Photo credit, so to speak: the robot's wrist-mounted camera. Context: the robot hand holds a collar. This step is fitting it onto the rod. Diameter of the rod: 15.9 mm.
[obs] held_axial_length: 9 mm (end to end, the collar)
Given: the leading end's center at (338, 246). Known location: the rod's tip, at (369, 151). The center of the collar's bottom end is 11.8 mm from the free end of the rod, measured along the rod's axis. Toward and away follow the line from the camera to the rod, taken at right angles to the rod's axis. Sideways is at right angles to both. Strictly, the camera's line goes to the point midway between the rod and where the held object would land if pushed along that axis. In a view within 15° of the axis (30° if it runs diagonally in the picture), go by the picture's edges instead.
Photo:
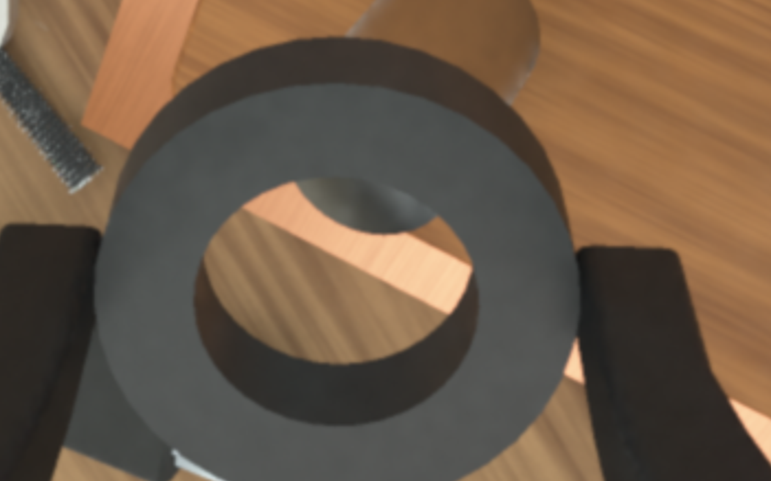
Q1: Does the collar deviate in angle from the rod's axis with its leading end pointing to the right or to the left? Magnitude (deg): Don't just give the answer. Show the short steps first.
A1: Leading end at (338, 246)
10 mm back along its center line: (335, 311)
If it were straight, that would be at (294, 308)
The difference has a component of 35.2 px to the right
At about 13.41 px/mm, that's 35.2 / 13.41 = 2.6 mm
Its back end leans asin(2.6 / 10) = 15° that way, so its leading end points to the left
So: Left, 15°

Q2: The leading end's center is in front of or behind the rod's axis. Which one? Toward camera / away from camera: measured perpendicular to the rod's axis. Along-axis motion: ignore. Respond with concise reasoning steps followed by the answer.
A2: Leading end at (338, 246), rod at (369, 151)
Gap along the axis ≈ 11.8 mm
Pushed straight on, it lands at (383, 182)
Its miss has a component of 16.3 px away from the viewer
Scale that way ≈ 10.07 px/mm
Offset = 16.3 / 10.07 = 1.6 mm
So: Behind

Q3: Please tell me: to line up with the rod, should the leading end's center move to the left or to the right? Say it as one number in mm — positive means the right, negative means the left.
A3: -2.5

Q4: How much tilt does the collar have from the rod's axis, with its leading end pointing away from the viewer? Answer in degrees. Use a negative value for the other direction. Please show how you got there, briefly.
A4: Leading end at (338, 246)
10 mm back along its center line: (335, 311)
If it were straight, that would be at (294, 308)
The difference has a component of 18.3 px toward the viewer
At about 10.81 px/mm, that's 18.3 / 10.81 = 1.7 mm
Its back end leans asin(1.7 / 10) = 10° that way, so its leading end points away from the viewer
So: +10

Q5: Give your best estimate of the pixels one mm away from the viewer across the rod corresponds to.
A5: 10.1

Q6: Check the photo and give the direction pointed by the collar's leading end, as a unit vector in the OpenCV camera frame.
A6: [0.04, -0.38, 0.92]

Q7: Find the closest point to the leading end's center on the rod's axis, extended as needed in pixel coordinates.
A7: (322, 214)
